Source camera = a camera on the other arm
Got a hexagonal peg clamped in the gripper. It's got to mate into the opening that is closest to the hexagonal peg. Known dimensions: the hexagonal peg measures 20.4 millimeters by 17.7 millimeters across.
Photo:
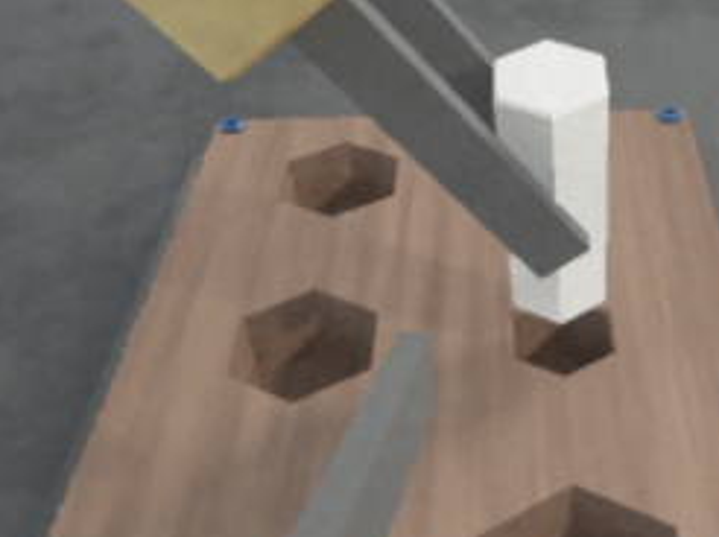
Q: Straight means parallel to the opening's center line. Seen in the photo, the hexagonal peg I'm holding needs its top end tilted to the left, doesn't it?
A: No
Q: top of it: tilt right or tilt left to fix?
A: right
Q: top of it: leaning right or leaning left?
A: left
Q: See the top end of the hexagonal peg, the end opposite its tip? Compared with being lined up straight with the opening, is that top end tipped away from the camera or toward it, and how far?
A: Toward the camera, 7 degrees.
